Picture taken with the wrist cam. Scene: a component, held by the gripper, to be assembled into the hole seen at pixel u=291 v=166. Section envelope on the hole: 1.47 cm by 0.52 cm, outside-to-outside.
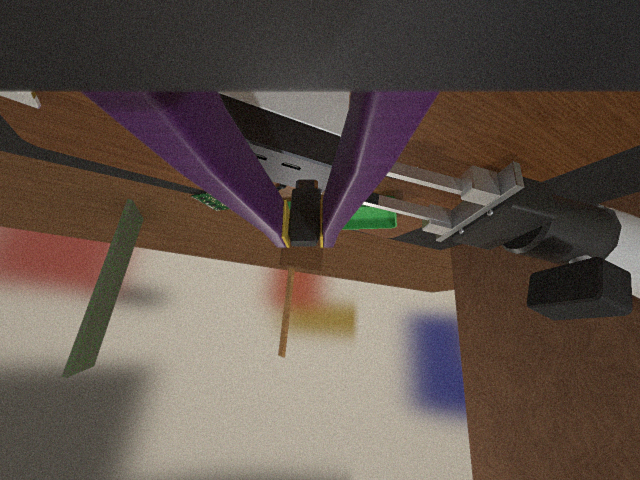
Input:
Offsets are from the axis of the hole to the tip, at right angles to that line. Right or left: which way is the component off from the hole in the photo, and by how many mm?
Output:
Right, 11.9 mm
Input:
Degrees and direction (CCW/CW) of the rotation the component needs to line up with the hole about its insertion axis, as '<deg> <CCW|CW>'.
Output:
24 CW
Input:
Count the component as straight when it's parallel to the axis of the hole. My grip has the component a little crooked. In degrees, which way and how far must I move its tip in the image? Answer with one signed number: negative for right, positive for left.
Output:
-2°
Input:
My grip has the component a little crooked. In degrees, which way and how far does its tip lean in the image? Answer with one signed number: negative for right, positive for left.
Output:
2°
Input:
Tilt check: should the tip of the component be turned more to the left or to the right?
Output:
right
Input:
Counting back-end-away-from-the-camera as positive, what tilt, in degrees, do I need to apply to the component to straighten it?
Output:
16 degrees
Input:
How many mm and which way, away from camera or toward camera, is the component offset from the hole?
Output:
25.2 mm toward the camera.
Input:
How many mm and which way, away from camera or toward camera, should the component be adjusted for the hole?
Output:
25.2 mm away from the camera.
